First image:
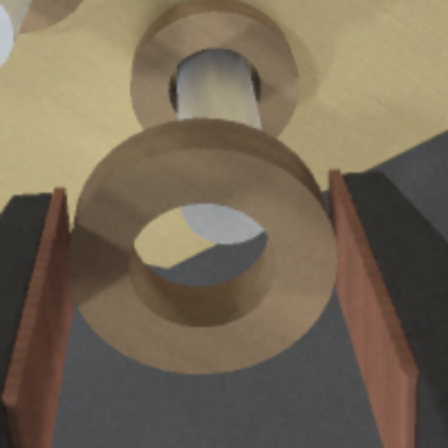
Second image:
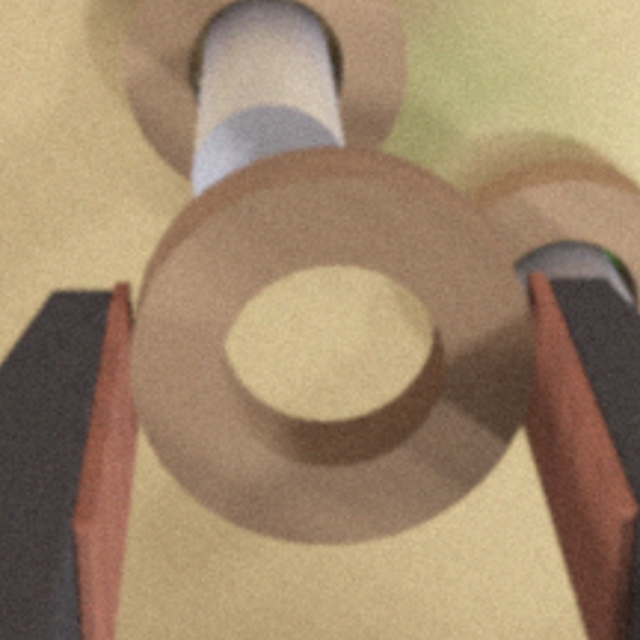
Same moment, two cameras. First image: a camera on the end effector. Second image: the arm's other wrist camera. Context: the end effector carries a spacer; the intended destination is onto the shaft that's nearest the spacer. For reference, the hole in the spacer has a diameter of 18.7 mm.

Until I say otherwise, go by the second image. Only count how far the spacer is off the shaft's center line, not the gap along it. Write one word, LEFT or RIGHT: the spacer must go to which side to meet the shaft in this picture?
LEFT
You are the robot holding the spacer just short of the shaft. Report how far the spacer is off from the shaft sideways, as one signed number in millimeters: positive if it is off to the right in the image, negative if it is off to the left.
+4 mm
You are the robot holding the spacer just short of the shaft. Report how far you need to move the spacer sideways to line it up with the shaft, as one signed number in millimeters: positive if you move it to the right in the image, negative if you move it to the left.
-4 mm
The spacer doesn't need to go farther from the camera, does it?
No, it doesn't.
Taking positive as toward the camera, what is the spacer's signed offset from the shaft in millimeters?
-8 mm
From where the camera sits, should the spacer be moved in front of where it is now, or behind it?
in front
